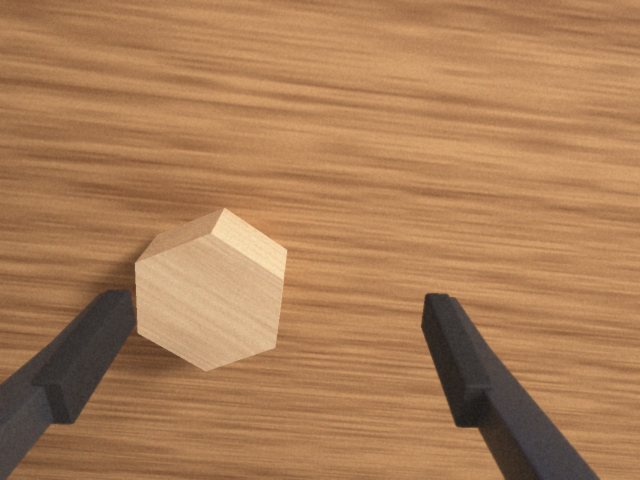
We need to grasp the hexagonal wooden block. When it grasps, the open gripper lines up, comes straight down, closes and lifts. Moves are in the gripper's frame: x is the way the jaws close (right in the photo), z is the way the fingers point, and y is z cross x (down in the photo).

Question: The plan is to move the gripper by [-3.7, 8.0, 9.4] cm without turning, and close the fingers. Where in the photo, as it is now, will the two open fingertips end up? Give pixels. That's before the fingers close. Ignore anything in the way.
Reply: [152, 335] and [301, 336]

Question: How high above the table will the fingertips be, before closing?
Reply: 1.0 cm

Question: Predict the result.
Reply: A finger catches its edge, and pushes it aside.

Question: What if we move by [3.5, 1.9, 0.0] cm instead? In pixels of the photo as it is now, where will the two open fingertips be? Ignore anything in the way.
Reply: [261, 361] and [531, 364]
